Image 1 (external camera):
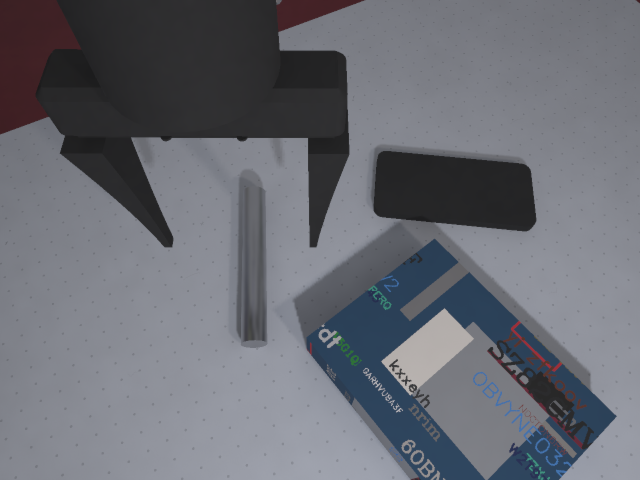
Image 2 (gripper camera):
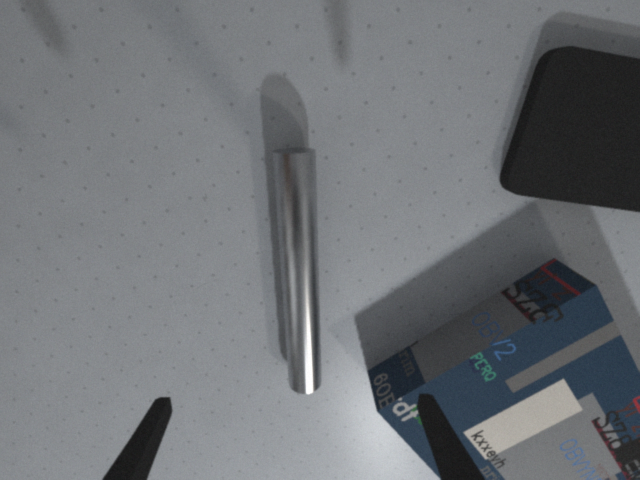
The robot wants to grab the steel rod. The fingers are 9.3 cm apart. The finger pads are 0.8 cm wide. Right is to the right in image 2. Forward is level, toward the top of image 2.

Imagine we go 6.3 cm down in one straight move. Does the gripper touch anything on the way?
No.
